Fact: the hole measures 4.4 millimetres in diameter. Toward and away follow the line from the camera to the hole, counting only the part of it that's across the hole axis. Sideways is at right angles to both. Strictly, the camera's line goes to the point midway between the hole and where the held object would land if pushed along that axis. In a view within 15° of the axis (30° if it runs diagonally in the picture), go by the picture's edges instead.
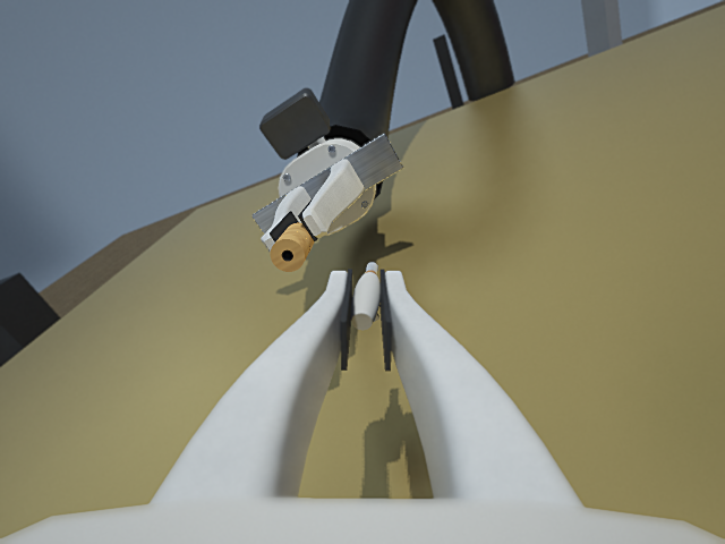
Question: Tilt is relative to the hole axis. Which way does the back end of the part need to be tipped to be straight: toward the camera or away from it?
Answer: The back end needs to be tipped toward the camera.
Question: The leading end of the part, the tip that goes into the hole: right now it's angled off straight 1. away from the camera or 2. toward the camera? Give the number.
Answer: 2
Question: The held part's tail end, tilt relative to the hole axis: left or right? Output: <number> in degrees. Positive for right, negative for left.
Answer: -1.0
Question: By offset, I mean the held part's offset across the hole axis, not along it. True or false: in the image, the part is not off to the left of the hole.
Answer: True
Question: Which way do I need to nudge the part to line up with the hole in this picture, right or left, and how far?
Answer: Left, 30 mm
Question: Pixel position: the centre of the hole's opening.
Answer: x=287, y=255
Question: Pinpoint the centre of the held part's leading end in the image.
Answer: x=372, y=267
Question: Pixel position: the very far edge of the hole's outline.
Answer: x=285, y=260
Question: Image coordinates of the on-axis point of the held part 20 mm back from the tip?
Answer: x=366, y=296
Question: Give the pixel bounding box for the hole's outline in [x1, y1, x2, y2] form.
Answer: [281, 250, 293, 261]
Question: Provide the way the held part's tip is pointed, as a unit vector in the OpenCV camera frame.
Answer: [0.11, -0.45, 0.88]
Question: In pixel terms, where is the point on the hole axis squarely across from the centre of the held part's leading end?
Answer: x=281, y=264
